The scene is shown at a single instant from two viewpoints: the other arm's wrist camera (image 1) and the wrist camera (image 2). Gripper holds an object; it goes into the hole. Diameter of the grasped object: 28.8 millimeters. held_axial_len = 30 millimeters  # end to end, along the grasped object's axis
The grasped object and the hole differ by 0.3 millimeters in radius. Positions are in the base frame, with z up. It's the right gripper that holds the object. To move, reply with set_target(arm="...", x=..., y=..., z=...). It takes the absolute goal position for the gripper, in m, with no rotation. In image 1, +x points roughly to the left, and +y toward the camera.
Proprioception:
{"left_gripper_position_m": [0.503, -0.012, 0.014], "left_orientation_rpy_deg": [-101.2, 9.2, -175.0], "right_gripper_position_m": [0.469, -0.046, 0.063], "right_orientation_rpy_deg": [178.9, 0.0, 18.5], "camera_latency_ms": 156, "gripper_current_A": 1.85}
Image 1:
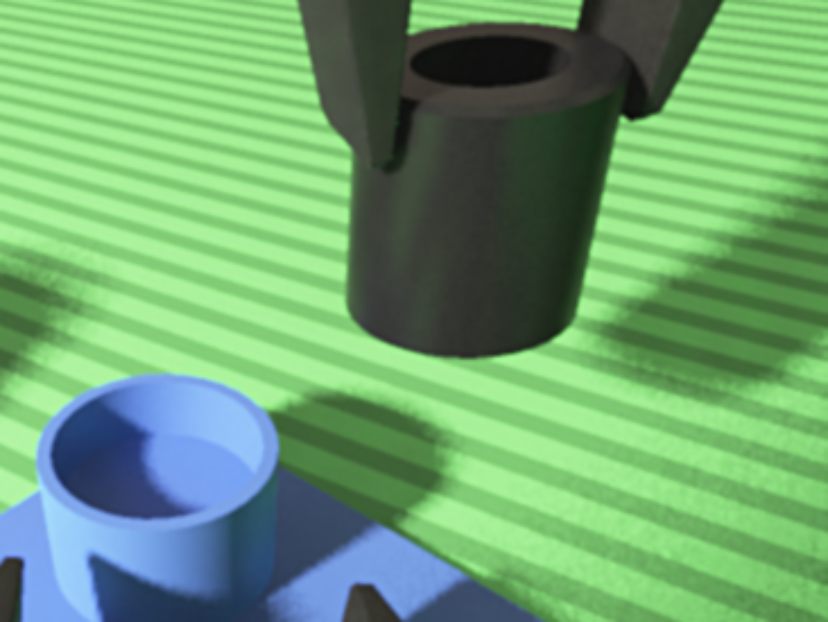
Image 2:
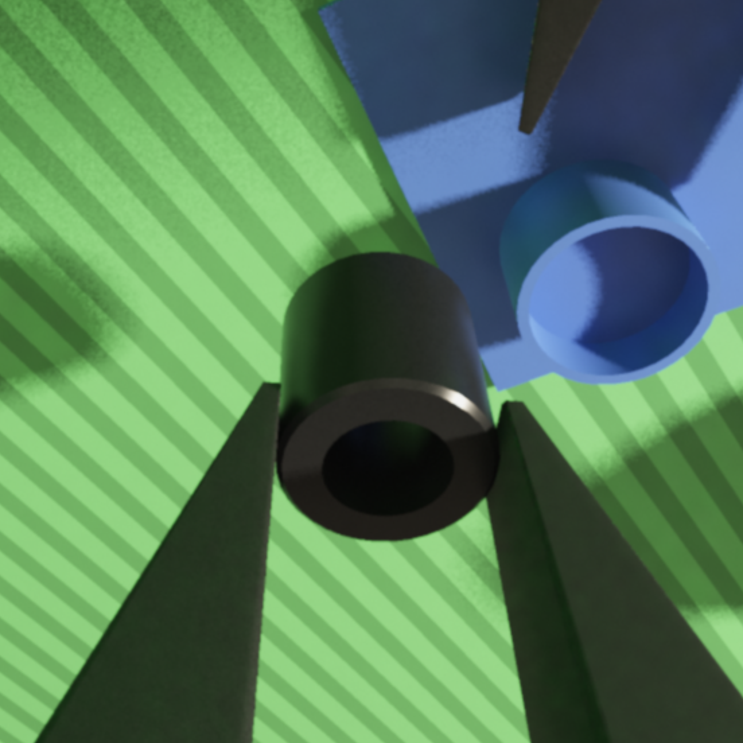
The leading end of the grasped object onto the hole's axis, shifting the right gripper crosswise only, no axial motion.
set_target(arm="right", x=0.508, y=-0.034, z=0.063)
